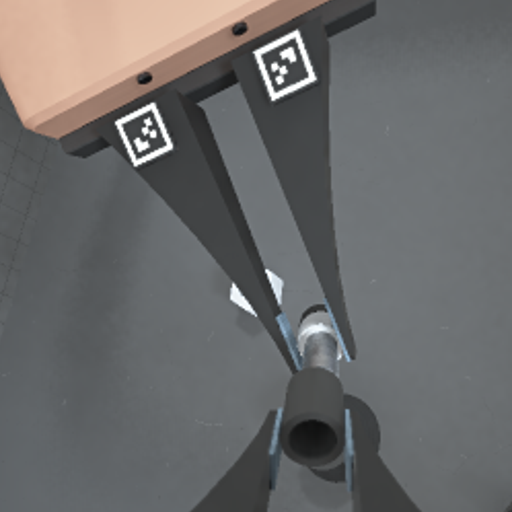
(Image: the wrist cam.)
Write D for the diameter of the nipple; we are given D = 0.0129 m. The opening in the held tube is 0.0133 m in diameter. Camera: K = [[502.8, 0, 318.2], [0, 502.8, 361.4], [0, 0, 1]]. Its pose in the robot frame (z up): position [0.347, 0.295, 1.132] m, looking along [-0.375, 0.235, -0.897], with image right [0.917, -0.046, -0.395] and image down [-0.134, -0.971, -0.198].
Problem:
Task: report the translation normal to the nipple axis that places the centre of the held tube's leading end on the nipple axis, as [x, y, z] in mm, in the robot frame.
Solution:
[1.5, -0.1, -0.7]

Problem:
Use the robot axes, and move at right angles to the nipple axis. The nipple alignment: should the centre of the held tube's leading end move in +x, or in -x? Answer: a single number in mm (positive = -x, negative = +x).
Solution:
-2

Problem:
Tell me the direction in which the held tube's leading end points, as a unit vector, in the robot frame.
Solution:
[-0.26, 0.64, -0.72]

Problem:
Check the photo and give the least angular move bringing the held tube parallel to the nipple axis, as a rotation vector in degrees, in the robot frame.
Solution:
[-1, 0, 1]

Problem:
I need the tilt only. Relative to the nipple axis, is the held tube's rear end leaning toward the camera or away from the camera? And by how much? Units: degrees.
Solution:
Away, 2°

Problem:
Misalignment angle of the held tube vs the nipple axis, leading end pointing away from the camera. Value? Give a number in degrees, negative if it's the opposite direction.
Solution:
-2

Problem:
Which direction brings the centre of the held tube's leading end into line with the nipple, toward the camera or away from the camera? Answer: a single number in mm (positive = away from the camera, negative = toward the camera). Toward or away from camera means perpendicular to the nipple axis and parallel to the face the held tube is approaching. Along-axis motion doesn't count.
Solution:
0

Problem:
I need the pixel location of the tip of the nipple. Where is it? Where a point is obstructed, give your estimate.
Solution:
(320, 379)

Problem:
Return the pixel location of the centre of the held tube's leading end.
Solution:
(314, 391)

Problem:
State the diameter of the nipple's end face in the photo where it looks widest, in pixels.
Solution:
30 px

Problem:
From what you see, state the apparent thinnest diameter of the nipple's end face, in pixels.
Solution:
26 px

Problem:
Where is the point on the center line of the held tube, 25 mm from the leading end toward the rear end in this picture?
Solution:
(312, 436)

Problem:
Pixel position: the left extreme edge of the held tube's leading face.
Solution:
(286, 390)

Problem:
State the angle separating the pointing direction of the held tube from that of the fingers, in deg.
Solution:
6°

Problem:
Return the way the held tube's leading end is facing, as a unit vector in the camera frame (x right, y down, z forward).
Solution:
[0.02, -0.44, 0.90]

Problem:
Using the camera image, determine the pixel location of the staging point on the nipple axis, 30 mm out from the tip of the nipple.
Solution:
(319, 427)

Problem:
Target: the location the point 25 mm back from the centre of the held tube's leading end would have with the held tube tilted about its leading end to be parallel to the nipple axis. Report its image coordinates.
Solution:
(313, 433)

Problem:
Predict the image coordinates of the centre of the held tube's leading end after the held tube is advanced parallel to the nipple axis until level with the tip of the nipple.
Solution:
(315, 379)

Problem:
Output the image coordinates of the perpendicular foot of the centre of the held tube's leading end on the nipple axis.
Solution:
(320, 391)
